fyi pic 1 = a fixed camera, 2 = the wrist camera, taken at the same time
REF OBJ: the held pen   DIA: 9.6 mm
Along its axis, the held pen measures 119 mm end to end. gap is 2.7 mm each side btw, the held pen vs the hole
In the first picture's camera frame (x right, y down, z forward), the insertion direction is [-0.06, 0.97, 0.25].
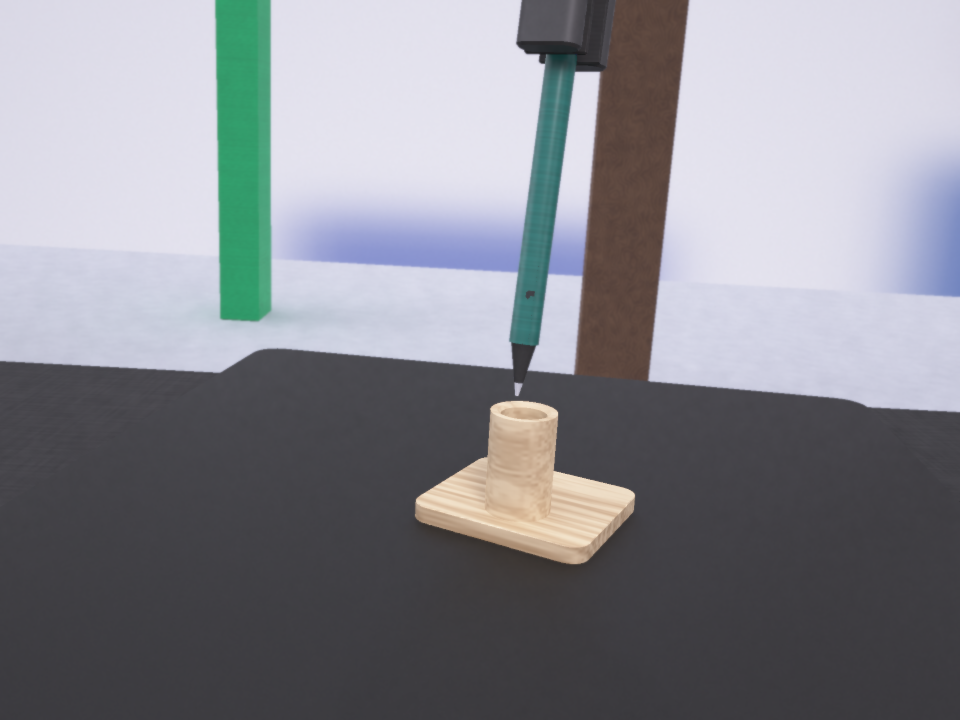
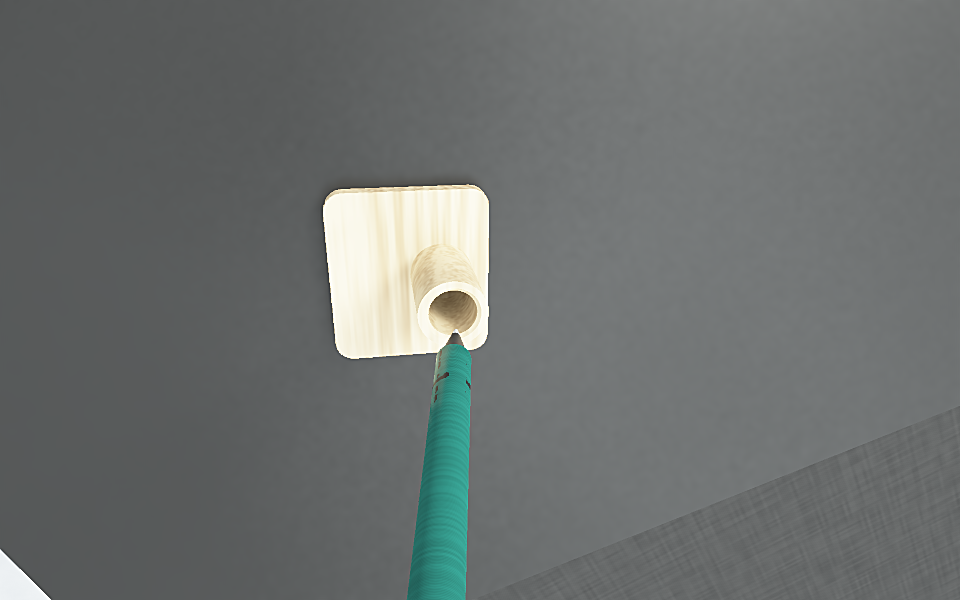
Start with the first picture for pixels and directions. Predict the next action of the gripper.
Tilt the held pen's back end 3° left and 9° towards the camera, pivoting on its leading end. Shift the held pen 3 mm right. Then slide it straight in.
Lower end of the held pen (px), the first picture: (516, 395)
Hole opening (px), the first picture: (524, 411)
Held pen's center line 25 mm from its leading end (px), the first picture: (527, 318)
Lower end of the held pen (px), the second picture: (455, 330)
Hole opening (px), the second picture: (453, 314)
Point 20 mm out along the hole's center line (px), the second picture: (462, 346)
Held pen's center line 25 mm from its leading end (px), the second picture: (452, 374)
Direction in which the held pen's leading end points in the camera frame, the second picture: [0.00, -0.42, 0.91]
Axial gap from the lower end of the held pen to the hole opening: 5 mm
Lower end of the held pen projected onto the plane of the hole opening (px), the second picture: (453, 323)
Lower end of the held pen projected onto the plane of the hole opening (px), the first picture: (515, 409)
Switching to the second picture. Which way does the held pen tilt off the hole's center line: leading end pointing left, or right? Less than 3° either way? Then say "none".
Right
